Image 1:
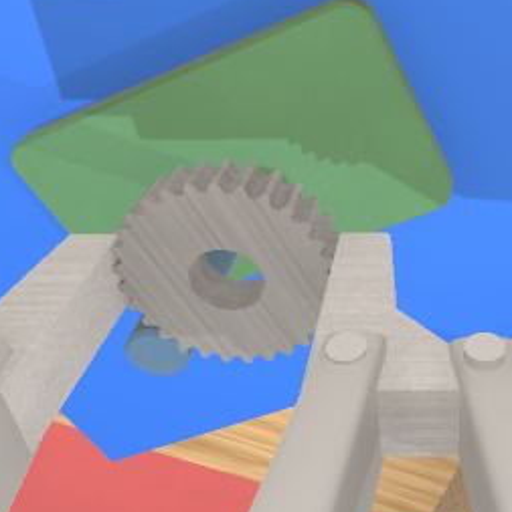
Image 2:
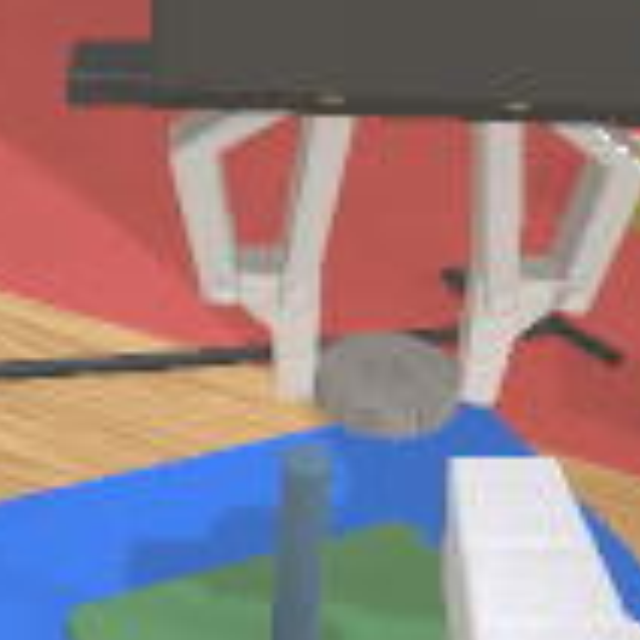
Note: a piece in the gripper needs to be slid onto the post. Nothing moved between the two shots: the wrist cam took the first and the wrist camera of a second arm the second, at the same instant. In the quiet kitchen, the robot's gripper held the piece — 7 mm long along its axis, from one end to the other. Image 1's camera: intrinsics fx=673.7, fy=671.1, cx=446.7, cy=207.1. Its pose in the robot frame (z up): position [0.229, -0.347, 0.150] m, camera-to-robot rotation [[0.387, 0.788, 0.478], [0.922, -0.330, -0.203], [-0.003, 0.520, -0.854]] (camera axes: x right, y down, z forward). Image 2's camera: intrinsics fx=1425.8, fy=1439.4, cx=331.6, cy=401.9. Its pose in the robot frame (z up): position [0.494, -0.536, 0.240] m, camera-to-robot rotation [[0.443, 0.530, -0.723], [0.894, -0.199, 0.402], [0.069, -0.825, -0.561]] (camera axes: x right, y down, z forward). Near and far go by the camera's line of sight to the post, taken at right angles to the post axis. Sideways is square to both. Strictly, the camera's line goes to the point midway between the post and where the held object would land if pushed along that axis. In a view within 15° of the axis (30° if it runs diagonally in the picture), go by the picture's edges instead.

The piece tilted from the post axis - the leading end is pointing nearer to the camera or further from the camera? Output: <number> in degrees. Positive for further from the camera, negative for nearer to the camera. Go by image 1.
0
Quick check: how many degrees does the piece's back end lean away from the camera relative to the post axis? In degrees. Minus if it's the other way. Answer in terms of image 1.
0
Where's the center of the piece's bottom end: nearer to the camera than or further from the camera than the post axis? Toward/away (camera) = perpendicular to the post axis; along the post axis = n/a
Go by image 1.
nearer
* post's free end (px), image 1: (155, 355)
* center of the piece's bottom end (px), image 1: (239, 252)
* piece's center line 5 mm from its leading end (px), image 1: (230, 272)
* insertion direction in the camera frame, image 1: [0.00, -0.52, 0.85]
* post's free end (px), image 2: (307, 455)
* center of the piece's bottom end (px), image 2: (383, 396)
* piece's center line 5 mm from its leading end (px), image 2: (385, 377)
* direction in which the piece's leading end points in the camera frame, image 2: [-0.07, 0.82, 0.56]
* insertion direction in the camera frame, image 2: [-0.07, 0.82, 0.56]
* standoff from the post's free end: 0.2 mm
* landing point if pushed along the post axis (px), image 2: (383, 397)
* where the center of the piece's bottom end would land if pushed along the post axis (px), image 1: (240, 252)
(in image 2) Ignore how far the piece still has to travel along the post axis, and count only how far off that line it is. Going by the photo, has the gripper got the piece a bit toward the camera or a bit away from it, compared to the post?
A bit away from the camera, 23.8 mm.
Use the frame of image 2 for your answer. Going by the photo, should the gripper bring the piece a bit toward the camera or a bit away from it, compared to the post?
A bit toward the camera, 23.8 mm.
